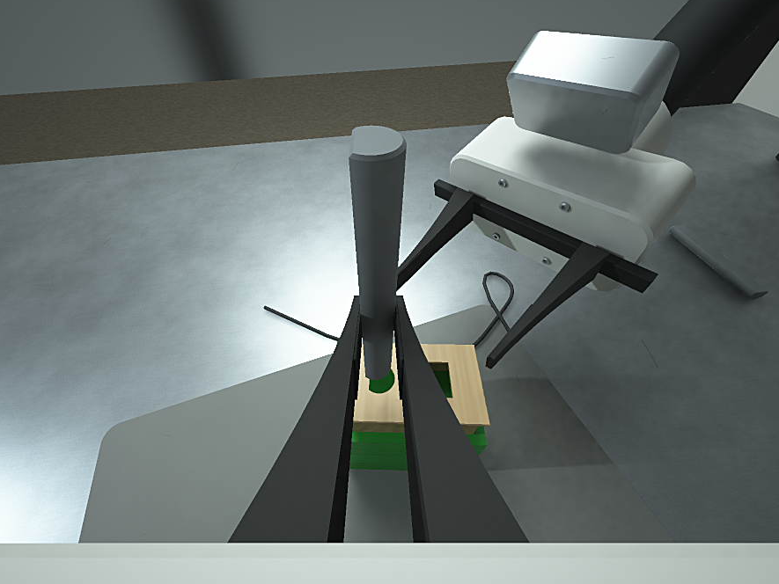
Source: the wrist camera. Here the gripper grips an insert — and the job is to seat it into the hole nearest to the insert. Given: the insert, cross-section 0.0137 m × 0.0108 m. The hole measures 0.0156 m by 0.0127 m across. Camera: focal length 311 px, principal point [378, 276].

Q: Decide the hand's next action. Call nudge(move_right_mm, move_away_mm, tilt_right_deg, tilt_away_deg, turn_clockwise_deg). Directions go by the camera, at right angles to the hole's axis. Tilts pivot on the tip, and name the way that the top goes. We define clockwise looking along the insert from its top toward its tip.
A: nudge(1.6, 5.8, -1, 2, 2)
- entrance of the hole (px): [379, 377]
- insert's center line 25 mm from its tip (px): [374, 334]
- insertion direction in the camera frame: [0.02, 0.68, 0.73]
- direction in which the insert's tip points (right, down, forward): [0.00, 0.66, 0.75]
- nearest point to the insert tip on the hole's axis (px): [378, 352]
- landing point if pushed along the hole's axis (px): [376, 389]
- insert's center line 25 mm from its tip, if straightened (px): [373, 332]
